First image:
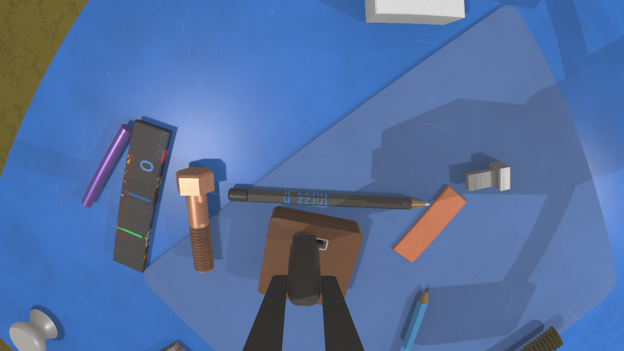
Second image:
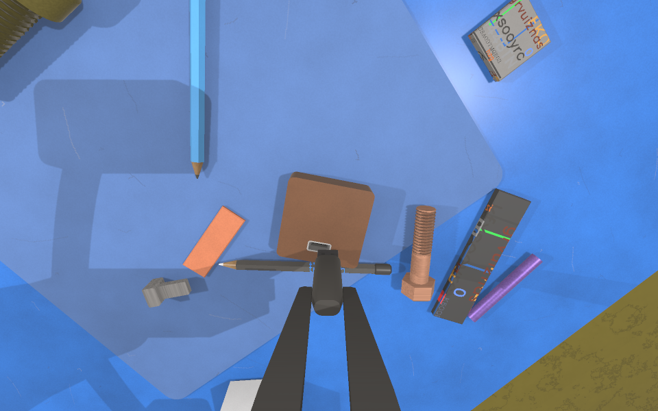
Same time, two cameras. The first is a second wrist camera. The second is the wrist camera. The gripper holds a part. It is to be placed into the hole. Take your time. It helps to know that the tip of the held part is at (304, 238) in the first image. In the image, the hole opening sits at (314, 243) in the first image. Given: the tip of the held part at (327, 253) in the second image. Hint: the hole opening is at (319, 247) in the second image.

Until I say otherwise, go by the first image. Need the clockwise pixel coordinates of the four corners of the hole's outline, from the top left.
(303, 236), (327, 241), (325, 249), (302, 244)
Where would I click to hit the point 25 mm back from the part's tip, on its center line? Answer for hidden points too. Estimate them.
(304, 262)
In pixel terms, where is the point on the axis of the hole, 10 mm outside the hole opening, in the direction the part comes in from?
(314, 252)
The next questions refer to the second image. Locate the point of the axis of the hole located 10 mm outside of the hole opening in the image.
(318, 254)
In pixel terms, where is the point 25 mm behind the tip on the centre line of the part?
(327, 274)
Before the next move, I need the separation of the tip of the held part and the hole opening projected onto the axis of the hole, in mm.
1.3
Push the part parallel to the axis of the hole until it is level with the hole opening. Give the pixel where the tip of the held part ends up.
(327, 252)
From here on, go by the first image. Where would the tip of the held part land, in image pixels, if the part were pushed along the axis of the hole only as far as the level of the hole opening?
(304, 237)
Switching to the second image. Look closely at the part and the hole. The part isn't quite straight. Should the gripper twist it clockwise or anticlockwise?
clockwise
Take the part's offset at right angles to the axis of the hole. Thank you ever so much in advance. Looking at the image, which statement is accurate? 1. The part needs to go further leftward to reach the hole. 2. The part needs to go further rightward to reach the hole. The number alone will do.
1
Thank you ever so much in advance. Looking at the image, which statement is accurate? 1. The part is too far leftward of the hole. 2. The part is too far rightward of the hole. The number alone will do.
2
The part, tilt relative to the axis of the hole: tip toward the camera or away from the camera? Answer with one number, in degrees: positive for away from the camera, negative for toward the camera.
0
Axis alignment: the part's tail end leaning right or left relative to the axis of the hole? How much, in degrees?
1° left
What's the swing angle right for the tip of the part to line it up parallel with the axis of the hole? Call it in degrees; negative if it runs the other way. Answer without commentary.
-1
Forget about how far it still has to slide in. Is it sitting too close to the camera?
No
